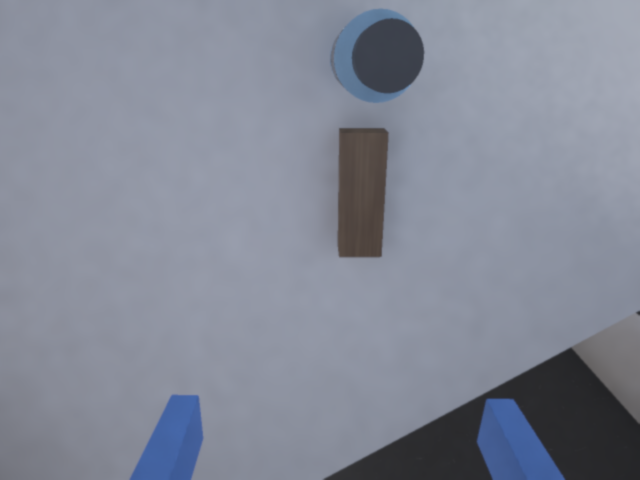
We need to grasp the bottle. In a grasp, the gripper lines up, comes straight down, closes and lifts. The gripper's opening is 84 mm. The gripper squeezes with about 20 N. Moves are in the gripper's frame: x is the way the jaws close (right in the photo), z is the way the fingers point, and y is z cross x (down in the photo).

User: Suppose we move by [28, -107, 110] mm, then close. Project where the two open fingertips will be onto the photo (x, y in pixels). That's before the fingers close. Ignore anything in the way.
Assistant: [308, 40] and [497, 46]

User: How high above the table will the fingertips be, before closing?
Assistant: 94 mm

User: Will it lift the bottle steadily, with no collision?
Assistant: Yes.

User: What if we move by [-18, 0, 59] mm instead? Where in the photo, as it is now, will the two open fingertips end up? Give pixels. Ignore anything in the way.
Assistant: [192, 311] and [390, 314]

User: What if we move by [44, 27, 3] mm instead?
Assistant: [344, 476] and [596, 479]
